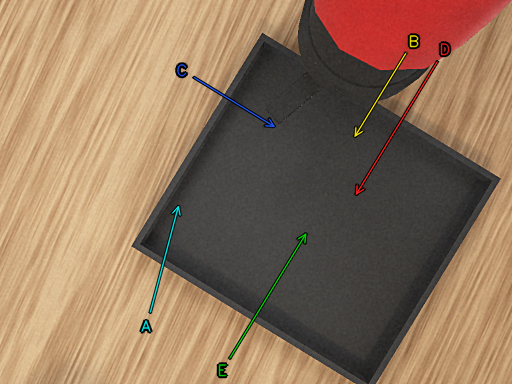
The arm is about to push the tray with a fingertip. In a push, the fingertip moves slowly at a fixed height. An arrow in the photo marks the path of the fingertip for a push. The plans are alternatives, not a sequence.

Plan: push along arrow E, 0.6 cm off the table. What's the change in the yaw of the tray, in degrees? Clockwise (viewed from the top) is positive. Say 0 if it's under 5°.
0

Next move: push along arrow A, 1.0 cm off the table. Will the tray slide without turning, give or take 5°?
No

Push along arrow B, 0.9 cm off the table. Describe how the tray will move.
It slides along with almost no turn.
